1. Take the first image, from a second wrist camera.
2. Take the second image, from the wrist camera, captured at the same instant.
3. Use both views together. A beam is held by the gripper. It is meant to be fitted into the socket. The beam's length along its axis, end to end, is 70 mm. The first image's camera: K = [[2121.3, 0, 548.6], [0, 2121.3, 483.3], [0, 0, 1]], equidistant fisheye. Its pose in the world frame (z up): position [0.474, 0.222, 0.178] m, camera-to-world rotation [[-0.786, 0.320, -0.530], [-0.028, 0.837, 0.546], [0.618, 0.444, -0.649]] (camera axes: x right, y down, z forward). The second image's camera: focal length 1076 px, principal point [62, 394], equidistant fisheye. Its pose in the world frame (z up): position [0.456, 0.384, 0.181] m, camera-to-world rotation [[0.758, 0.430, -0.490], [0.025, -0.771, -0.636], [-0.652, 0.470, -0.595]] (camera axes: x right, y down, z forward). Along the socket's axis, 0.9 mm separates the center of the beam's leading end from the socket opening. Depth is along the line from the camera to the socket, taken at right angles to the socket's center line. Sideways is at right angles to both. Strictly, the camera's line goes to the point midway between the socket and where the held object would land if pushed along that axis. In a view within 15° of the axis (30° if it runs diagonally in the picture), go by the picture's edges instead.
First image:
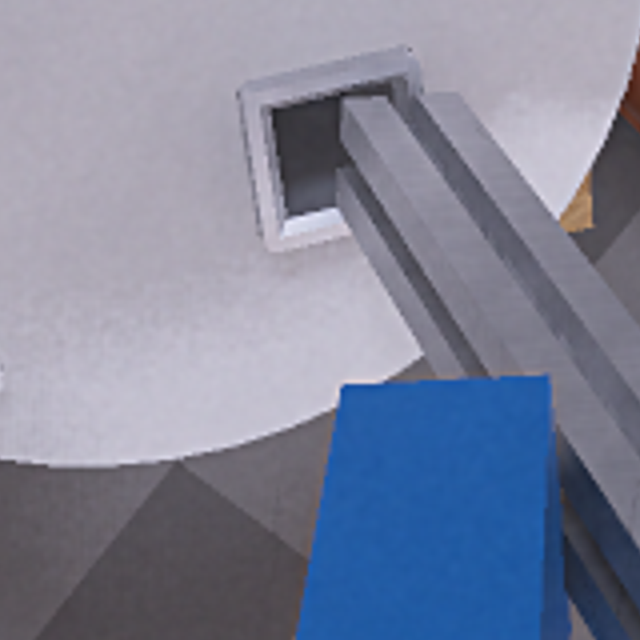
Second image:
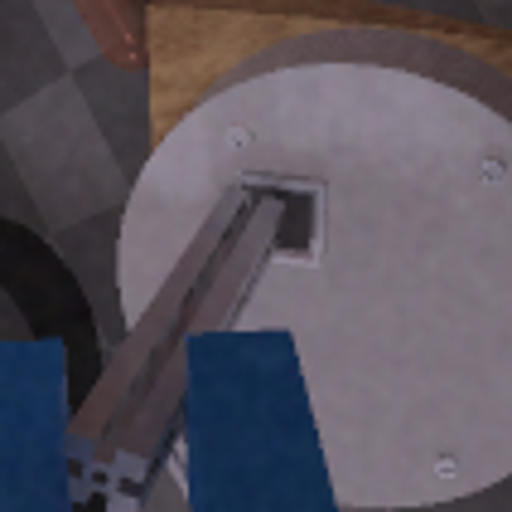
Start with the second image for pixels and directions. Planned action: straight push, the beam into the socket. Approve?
No. Roll the beam 10 degrees counterclockwise, as seen from its rear end. Move the beam 4.2 mm right and 1.8 mm closer to the camera. Then guide it straight in.
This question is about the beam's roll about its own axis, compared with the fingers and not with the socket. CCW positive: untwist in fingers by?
+10°
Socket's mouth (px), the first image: [342, 155]
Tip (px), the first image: [396, 149]
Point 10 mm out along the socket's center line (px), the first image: [375, 208]
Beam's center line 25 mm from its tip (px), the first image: [492, 290]
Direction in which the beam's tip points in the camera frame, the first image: [-0.35, -0.55, 0.76]
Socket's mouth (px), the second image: [278, 221]
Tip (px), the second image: [251, 219]
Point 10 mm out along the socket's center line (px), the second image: [264, 248]
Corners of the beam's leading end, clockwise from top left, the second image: [227, 184], [285, 202], [273, 254], [217, 236]
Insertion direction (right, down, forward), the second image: [0.39, -0.55, 0.74]
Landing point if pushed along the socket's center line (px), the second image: [252, 217]
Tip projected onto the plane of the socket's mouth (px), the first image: [393, 144]
